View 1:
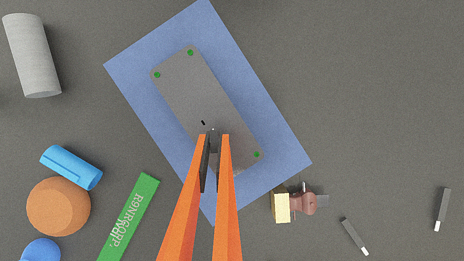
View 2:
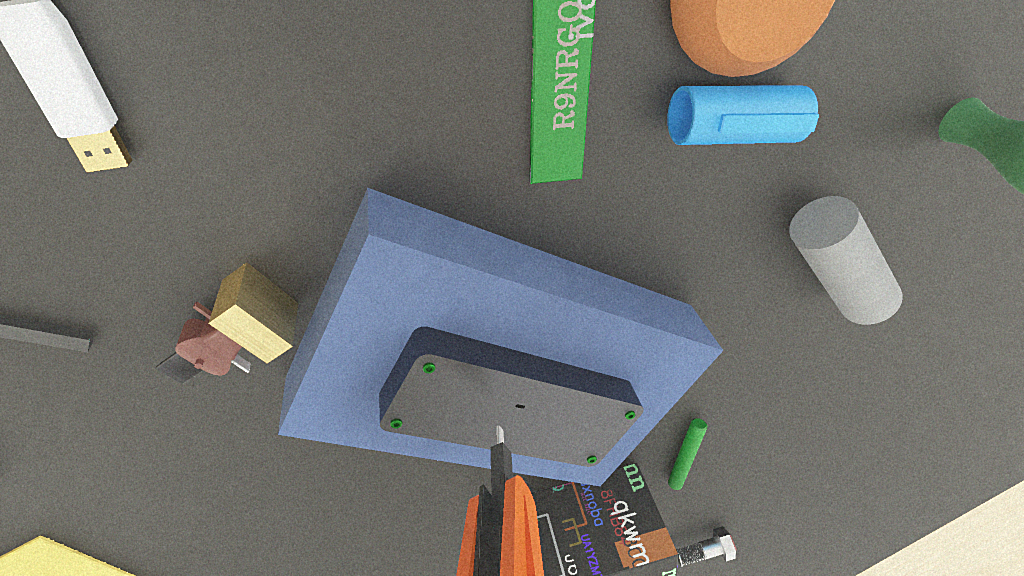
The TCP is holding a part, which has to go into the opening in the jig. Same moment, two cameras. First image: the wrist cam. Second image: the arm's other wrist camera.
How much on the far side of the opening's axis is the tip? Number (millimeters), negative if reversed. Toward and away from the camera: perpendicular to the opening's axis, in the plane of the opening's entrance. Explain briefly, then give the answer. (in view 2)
Tip at (499, 428), opening at (520, 406)
Gap along the axis ≈ 9.2 mm
Pushed straight in, it lands at (495, 408)
Its miss has a component of 4.3 px toward the camera
Scale that way ≈ 1.74 px/mm
Offset = 4.3 / 1.74 = 2.5 mm
Answer: -2.5
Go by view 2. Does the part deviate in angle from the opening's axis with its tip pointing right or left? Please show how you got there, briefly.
Tip at (499, 428)
20 mm back along its center line: (501, 472)
If it were straight, that would be at (510, 474)
The difference has a component of 8.0 px left
At about 3.01 px/mm, that's 8.0 / 3.01 = 2.7 mm
Its back end leans asin(2.7 / 20) = 8° that way, so its tip points right
Answer: Right
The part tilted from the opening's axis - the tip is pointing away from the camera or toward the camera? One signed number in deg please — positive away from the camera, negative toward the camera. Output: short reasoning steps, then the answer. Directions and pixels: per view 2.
Tip at (499, 428)
20 mm back along its center line: (501, 472)
If it were straight, that would be at (510, 474)
The difference has a component of 4.0 px toward the camera
At about 1.76 px/mm, that's 4.0 / 1.76 = 2.3 mm
Its back end leans asin(2.3 / 20) = 7° that way, so its tip points away from the camera
Answer: 7
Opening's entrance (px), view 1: (203, 122)
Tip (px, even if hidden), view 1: (213, 130)
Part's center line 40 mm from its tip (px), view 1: (214, 146)
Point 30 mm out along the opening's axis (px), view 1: (197, 124)
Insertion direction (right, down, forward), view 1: [0.00, -0.07, 1.00]
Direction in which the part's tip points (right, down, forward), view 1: [-0.09, -0.22, 0.97]
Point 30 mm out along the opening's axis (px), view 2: (539, 473)
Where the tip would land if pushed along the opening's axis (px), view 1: (213, 129)
